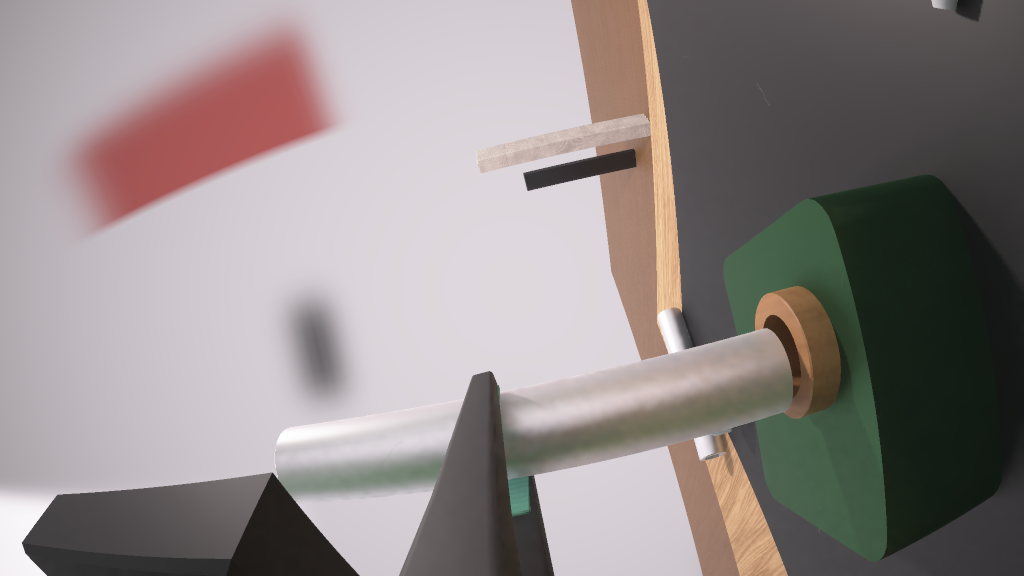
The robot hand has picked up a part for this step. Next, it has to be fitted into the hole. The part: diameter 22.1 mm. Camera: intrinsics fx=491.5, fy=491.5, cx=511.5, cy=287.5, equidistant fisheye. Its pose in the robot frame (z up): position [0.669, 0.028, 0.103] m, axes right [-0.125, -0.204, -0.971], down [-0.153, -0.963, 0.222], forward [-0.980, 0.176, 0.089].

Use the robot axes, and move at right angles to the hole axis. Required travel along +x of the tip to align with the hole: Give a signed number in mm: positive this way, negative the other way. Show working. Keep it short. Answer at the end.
Move down in the image ≈ -2.8 mm, along [0.10, -0.99, 0.00]
Move farther from the camera ≈ 1.0 mm, along [-0.99, -0.10, 0.00]
x: -2.8 × 0.1 + 1.0 × -0.99 = -1.3 mm
Answer: -1.3

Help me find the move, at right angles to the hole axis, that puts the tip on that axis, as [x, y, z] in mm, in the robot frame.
[-1.3, 2.7, 0.0]

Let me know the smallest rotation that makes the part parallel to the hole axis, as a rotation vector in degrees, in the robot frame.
[0, 0, 0]

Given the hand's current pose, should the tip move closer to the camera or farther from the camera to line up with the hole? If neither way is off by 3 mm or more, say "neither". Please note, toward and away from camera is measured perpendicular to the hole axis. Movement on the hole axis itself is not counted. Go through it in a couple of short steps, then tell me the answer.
Tip at [773, 370], hole at [780, 356]
Gap along the axis ≈ 3.3 mm
Pushed straight in, it lands at [784, 366]
Its miss has a component of 1.5 px closer to the camera
Scale that way ≈ 1.49 px/mm
Offset = 1.5 / 1.49 = 1.0 mm
Answer: neither

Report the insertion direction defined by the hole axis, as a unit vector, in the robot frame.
[0.00, 0.00, -1.00]

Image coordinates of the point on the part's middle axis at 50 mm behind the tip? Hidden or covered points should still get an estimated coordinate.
[586, 419]

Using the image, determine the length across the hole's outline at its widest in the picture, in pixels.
86 px

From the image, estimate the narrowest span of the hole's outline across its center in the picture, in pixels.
33 px

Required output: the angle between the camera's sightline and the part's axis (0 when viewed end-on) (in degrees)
68°

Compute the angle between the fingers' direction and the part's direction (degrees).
90°

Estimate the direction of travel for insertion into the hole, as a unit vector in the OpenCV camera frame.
[0.97, -0.22, -0.09]

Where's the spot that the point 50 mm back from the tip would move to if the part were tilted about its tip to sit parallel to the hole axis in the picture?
[586, 419]

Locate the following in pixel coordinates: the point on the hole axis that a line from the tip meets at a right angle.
[769, 360]
